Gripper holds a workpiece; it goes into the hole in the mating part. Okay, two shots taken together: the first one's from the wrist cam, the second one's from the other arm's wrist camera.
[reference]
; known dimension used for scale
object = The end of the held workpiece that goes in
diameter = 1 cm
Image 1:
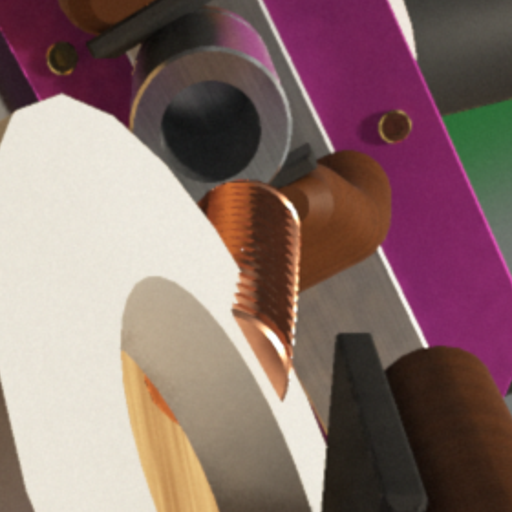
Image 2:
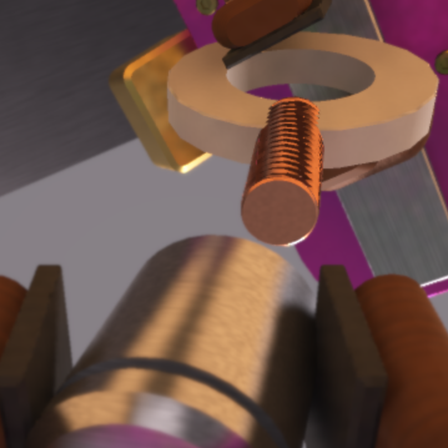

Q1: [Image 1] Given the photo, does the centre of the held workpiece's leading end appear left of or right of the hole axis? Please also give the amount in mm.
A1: Right, 2 mm
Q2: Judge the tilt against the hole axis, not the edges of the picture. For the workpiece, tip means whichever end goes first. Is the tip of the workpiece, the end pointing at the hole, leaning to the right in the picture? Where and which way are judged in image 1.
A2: Yes
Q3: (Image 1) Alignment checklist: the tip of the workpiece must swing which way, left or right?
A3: left
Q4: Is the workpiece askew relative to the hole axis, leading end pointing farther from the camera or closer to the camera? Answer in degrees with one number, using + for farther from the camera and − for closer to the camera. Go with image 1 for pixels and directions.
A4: 1.8
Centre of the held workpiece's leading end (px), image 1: (244, 233)
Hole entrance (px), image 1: (210, 133)
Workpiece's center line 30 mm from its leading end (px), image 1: (209, 409)
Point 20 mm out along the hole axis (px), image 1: (220, 195)
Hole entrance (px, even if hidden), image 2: (223, 325)
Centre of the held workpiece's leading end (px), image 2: (278, 213)
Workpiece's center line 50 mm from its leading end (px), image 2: (302, 70)
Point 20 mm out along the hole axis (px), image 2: (260, 234)
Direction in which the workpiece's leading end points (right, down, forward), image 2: [-0.17, 0.65, -0.74]
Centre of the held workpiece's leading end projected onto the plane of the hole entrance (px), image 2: (230, 338)
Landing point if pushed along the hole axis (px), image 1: (224, 132)
